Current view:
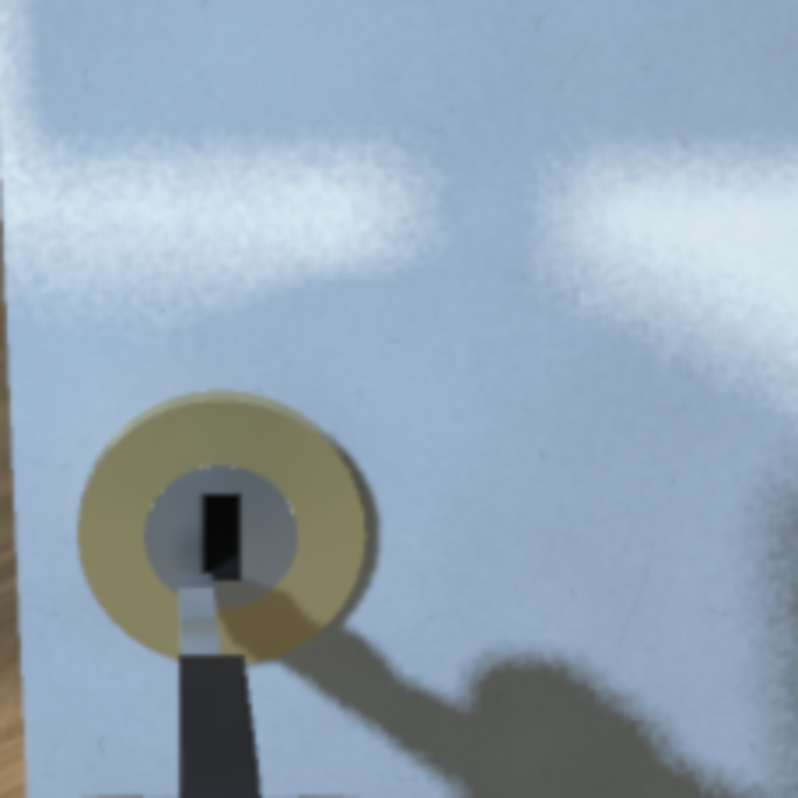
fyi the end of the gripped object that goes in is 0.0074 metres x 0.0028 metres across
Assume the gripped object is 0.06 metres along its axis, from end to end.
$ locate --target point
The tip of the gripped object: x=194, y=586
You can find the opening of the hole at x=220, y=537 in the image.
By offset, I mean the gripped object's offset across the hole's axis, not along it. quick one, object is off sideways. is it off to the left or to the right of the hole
to the left
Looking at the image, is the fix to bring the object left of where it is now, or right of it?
The fix is to bring it right.
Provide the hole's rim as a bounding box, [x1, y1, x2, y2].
[200, 494, 241, 580]
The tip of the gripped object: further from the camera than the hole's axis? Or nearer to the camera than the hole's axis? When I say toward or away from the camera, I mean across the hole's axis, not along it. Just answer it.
further
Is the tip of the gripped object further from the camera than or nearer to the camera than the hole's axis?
further
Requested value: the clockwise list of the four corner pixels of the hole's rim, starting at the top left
x=200, y=494, x=241, y=494, x=240, y=580, x=201, y=580
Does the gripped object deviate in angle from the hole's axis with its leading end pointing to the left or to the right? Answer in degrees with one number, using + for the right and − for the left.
-2
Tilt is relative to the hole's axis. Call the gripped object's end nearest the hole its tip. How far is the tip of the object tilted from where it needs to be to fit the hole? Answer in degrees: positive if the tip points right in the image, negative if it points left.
-2°
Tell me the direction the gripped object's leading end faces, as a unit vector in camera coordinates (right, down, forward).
[-0.04, -0.29, 0.95]
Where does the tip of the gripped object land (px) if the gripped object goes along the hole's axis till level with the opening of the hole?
x=195, y=565
